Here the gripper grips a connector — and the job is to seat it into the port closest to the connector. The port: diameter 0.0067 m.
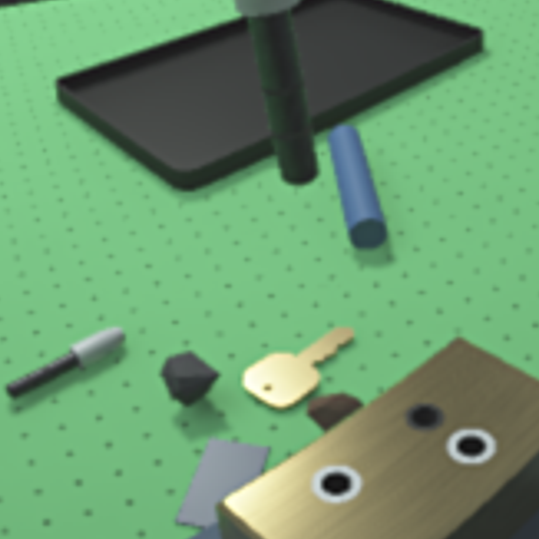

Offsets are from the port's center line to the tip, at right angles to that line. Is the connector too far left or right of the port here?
left

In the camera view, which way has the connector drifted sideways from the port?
To the left

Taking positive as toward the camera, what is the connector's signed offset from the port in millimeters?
-4.1 mm

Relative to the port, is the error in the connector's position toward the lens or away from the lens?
Away from the lens

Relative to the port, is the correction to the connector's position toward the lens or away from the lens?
Toward the lens

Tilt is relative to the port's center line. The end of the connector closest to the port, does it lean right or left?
It leans right.
